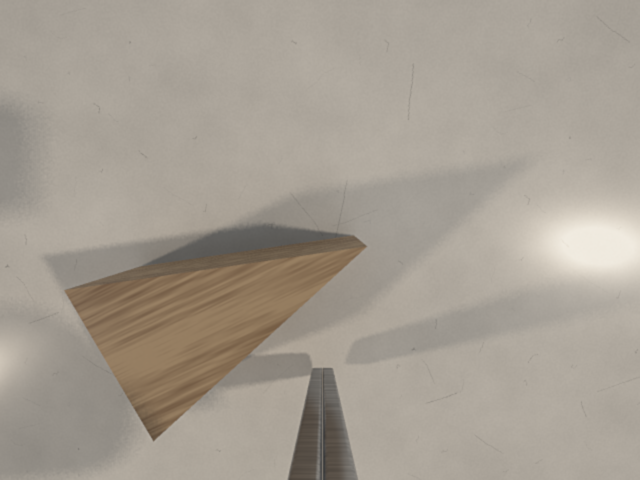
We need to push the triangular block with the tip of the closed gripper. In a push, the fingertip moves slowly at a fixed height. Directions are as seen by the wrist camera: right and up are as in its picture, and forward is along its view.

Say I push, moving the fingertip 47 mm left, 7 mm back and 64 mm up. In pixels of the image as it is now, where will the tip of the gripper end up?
(206, 222)

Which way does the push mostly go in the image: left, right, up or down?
up

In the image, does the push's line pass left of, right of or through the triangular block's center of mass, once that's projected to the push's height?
Right of it

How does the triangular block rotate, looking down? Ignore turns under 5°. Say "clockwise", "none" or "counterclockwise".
counterclockwise
